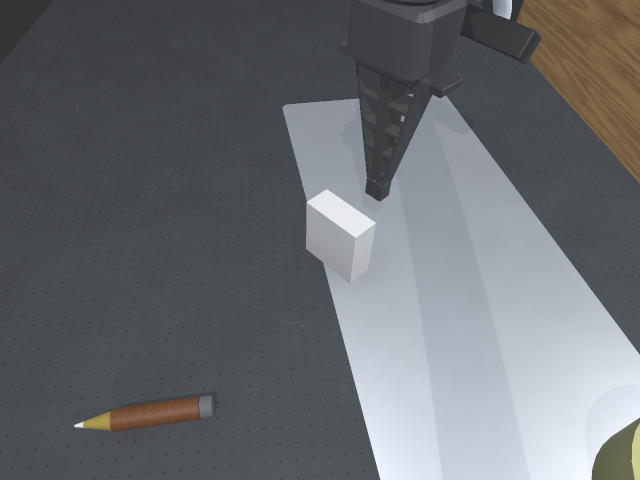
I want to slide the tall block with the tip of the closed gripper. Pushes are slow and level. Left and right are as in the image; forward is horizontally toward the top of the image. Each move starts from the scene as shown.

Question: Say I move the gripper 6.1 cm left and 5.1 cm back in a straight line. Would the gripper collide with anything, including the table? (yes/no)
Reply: yes

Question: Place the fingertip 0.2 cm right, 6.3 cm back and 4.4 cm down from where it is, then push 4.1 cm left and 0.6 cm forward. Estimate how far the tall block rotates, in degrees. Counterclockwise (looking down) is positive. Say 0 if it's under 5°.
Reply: -27

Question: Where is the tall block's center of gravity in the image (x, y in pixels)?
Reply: [338, 236]
